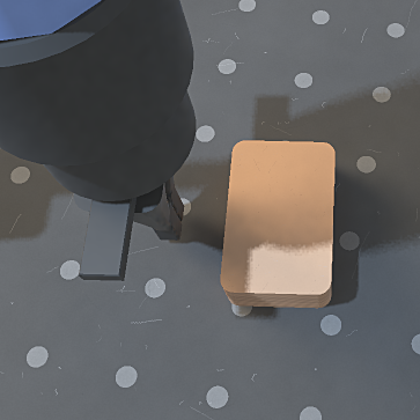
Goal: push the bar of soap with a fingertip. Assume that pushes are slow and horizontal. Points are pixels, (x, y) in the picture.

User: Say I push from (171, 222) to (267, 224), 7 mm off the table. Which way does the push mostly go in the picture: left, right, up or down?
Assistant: right

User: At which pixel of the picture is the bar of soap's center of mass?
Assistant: (281, 223)

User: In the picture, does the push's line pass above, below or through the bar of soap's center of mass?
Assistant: Through it

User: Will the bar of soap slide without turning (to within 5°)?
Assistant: Yes.
